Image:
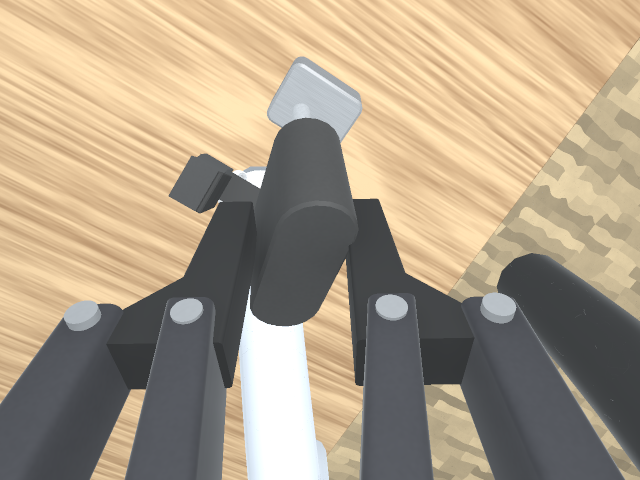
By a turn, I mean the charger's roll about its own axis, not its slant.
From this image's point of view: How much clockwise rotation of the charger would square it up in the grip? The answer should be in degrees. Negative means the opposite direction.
-19
